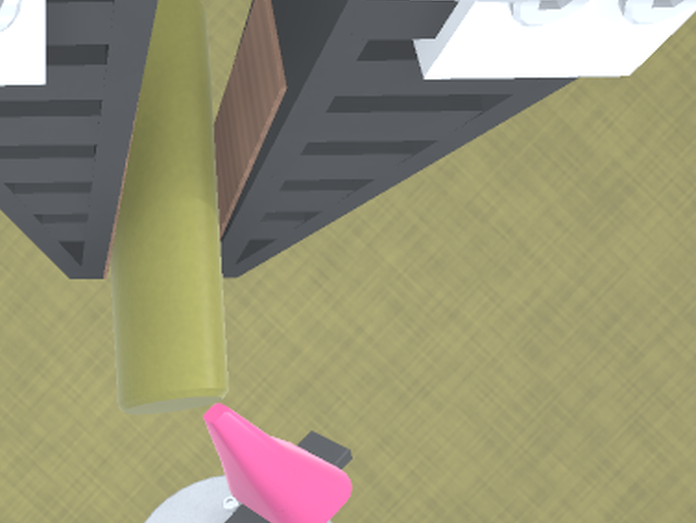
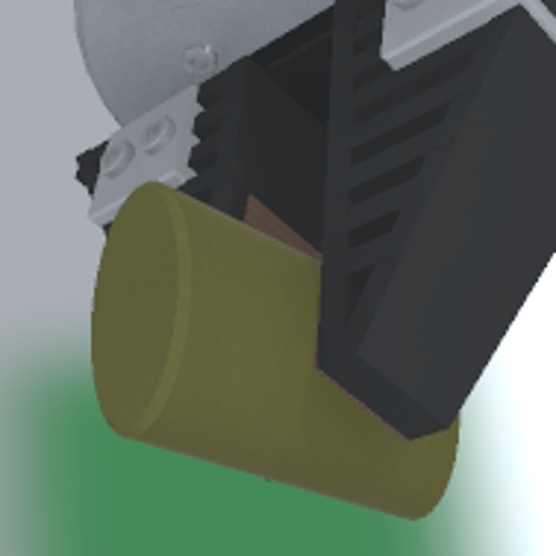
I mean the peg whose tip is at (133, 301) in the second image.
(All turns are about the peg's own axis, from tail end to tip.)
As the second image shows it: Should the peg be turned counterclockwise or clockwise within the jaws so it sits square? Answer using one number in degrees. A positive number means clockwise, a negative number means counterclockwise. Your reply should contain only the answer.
-7

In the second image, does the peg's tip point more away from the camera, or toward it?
toward

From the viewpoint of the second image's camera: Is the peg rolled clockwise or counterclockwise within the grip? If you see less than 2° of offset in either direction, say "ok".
clockwise

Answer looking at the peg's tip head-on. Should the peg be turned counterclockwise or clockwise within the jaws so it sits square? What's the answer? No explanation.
counterclockwise
